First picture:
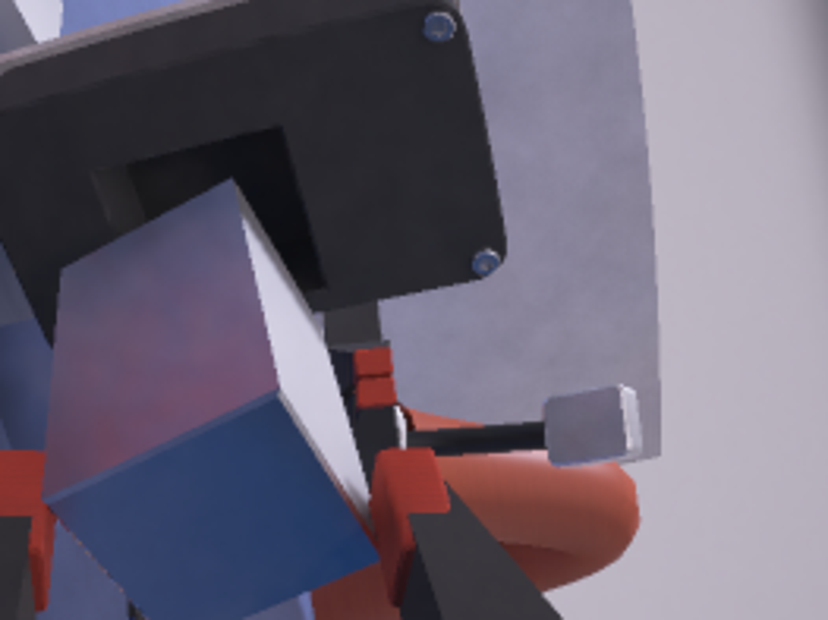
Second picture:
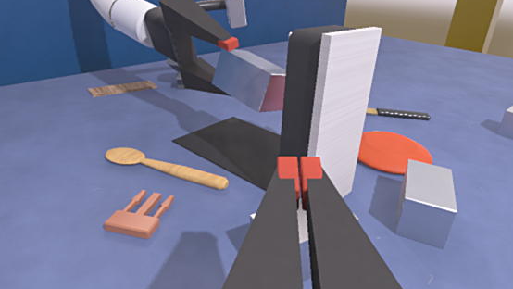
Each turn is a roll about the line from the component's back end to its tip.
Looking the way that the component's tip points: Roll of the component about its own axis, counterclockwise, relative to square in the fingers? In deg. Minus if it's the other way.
+30
